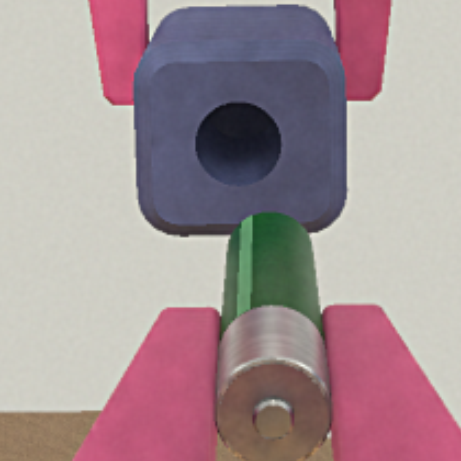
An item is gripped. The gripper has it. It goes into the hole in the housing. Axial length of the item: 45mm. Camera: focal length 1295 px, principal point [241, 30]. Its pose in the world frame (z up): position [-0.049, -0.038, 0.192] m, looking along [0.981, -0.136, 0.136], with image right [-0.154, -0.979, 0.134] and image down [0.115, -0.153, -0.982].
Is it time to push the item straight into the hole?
Not yet. Shift the item 0.42 cm left and 0.96 cm toward the camera. Then push it straight in.
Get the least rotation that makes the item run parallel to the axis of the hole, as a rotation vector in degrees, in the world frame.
[0, 0, 0]
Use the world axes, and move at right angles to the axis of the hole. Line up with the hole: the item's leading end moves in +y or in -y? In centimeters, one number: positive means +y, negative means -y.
0.56
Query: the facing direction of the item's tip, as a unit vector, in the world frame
[0.95, -0.13, 0.29]
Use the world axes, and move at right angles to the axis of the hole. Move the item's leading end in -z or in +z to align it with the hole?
+z
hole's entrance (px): [238, 144]
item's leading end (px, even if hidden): [269, 252]
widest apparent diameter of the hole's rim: 86 px
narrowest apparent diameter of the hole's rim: 84 px
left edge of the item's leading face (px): [228, 251]
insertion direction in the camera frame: [0.01, -0.15, 0.99]
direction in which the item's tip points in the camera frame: [0.01, -0.15, 0.99]
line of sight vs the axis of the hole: 14 degrees
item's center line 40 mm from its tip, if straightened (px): [272, 395]
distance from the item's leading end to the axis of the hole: 1.05 cm
